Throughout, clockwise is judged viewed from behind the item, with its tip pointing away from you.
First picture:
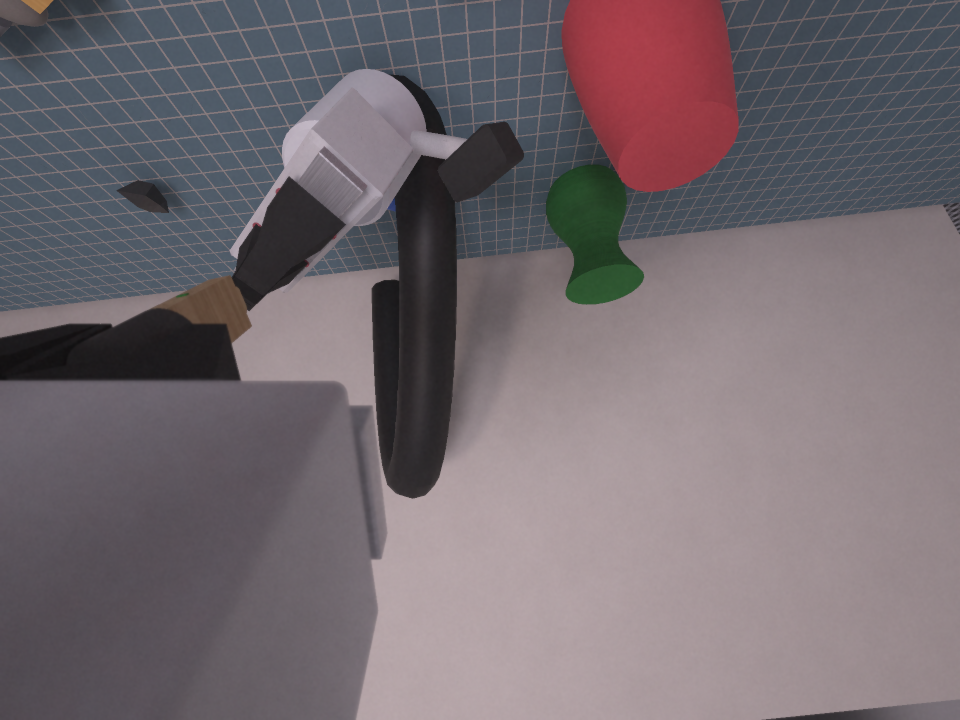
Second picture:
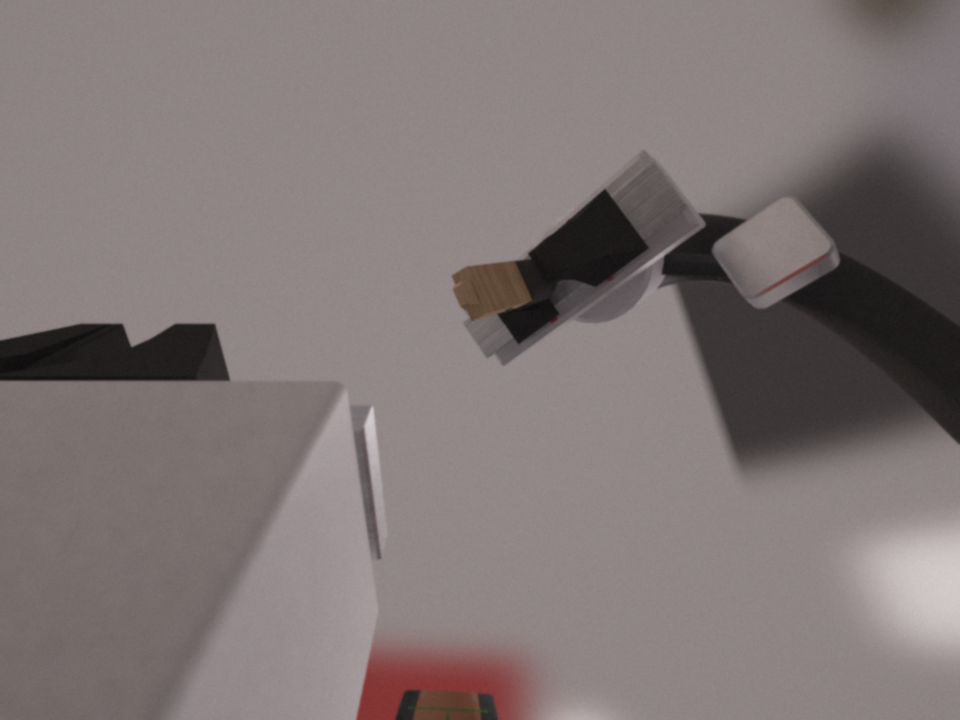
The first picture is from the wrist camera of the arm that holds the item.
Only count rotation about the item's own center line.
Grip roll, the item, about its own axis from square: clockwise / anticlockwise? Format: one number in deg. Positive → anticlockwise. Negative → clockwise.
11
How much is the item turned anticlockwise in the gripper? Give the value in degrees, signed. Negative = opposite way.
11
